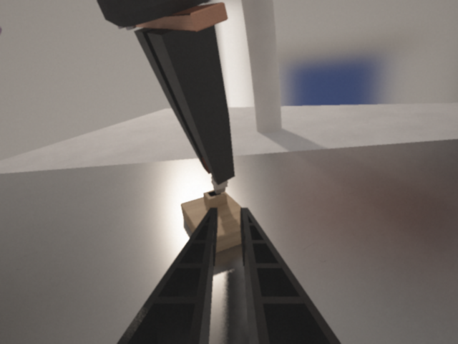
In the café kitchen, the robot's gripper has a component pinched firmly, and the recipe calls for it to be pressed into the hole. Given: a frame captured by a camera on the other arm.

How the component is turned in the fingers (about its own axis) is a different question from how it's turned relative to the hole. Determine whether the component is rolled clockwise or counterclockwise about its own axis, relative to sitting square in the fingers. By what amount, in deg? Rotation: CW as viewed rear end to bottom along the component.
Can't tell exactly from this view: somewhere between 12° clockwise and 34° counterclockwise. A closer look or another angle would help.
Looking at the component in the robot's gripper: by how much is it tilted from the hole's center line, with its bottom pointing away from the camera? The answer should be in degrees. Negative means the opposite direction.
21
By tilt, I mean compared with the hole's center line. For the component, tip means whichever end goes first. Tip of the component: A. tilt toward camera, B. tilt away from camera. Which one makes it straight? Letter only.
A
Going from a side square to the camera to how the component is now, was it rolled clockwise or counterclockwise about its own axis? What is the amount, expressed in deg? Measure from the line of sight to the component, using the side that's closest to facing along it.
Hard to tell from this view: somewhere between 0° and 46° counterclockwise. A closer look or another angle would help.
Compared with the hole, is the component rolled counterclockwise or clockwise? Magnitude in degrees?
Hard to tell from this view: probably between 22° clockwise and 24° counterclockwise. A closer look or another angle would help.
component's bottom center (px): (219, 189)
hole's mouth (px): (214, 193)
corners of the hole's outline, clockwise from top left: (207, 192), (217, 189), (221, 193), (210, 197)
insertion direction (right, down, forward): [0.11, 0.92, 0.38]
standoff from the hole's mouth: 2.7 mm
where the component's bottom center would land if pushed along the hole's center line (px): (219, 192)
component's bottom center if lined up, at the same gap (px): (213, 190)
